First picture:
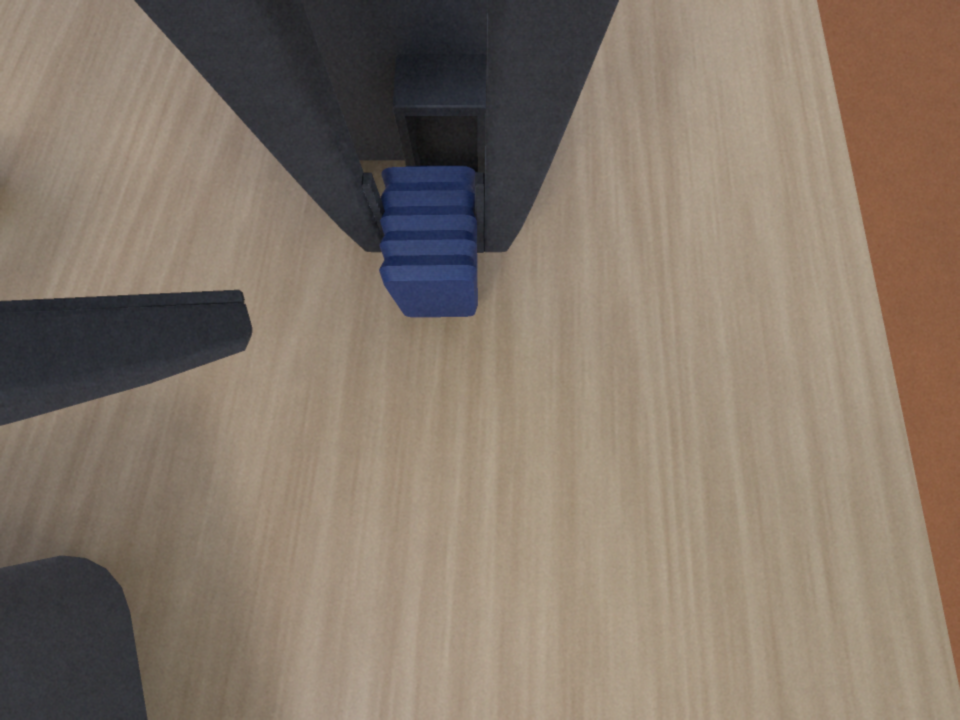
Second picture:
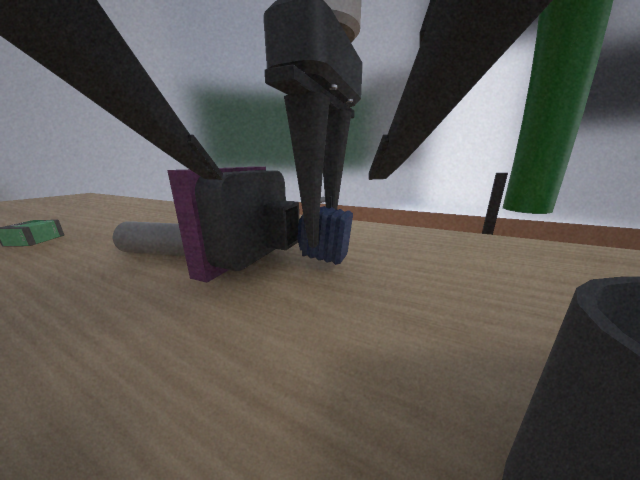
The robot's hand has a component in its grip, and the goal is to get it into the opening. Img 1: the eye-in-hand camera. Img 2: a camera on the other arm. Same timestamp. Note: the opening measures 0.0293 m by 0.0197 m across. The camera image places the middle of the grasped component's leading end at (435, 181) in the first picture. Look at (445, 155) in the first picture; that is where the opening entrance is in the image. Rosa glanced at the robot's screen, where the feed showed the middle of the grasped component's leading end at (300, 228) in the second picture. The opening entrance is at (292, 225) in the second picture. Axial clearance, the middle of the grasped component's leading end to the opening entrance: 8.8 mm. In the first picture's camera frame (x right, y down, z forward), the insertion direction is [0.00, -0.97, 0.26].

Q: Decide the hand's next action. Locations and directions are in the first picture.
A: Tilt the component's tail end 5.6° to the near side, pivoting on its leading end. Shift the component 2.9 mm right and 1.1 mm to the near side. Then guide it straight in.

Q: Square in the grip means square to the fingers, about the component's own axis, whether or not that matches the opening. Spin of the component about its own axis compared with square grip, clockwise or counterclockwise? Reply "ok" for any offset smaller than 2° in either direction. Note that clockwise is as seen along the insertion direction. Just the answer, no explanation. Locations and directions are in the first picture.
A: ok

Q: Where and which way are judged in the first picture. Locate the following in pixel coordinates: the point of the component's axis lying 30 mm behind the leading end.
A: (434, 276)

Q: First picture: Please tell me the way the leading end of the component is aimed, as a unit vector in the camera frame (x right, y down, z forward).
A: [-0.02, -0.99, 0.16]

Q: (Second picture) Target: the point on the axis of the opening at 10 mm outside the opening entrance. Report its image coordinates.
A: (303, 226)

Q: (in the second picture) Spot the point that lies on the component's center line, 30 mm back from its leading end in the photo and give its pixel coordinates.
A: (336, 236)

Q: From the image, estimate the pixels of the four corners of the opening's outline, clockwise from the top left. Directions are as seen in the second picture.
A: (285, 210), (297, 205), (298, 238), (287, 246)

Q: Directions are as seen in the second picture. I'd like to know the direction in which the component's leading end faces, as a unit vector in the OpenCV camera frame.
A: [-0.93, -0.21, 0.31]

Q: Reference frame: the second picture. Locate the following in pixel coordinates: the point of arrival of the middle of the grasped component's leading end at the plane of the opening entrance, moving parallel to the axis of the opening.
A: (290, 227)

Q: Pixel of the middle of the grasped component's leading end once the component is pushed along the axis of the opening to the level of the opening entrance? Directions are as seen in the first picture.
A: (435, 157)
